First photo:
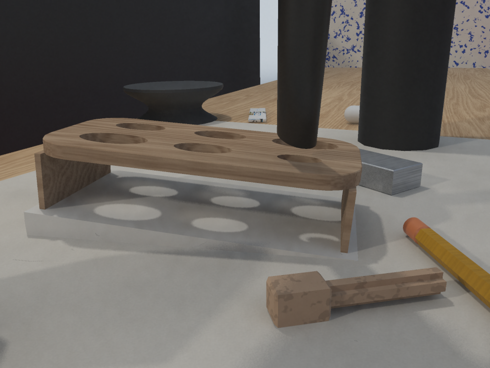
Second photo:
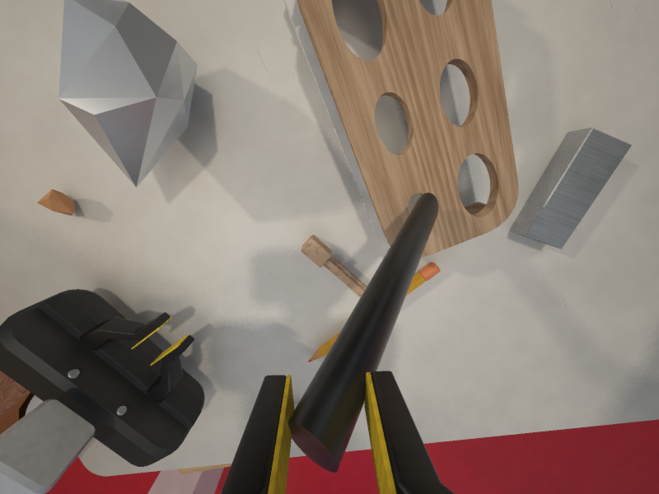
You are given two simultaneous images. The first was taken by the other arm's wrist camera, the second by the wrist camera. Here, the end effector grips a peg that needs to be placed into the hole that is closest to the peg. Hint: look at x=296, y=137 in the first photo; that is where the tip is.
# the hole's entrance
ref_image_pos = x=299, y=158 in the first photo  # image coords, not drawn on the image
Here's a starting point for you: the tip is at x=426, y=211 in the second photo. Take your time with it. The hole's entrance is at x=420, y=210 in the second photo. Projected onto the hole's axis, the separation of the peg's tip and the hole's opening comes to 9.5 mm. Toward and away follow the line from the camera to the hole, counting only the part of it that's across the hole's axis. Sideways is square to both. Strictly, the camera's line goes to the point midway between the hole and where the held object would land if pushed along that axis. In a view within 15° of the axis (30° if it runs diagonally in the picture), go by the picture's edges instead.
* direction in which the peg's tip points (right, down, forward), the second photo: [0.49, -0.52, 0.70]
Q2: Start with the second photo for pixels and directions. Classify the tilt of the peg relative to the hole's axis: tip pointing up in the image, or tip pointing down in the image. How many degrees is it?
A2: 26° up
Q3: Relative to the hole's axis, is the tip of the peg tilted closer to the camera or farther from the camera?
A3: farther
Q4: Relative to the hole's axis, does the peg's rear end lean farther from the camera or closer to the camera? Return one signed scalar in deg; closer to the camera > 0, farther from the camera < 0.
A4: 22
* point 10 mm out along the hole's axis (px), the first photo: x=301, y=136
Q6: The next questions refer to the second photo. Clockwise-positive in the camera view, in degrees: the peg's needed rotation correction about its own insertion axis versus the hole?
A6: -23°
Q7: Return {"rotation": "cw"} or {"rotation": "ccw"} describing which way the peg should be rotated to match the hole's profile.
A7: {"rotation": "ccw"}
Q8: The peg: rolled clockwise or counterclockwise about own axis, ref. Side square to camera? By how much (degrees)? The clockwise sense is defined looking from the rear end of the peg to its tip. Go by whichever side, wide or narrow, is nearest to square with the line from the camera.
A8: 14° counterclockwise
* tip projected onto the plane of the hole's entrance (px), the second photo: x=418, y=207
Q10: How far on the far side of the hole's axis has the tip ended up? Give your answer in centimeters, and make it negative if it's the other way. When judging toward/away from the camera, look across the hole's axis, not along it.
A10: -0.18
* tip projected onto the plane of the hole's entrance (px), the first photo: x=294, y=158
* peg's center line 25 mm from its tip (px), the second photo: x=414, y=235
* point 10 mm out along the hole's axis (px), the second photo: x=427, y=215
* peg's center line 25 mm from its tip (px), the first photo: x=299, y=93
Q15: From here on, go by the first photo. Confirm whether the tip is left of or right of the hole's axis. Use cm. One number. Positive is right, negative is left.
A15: -0.22
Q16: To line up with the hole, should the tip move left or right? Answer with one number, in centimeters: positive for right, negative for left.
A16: 0.22
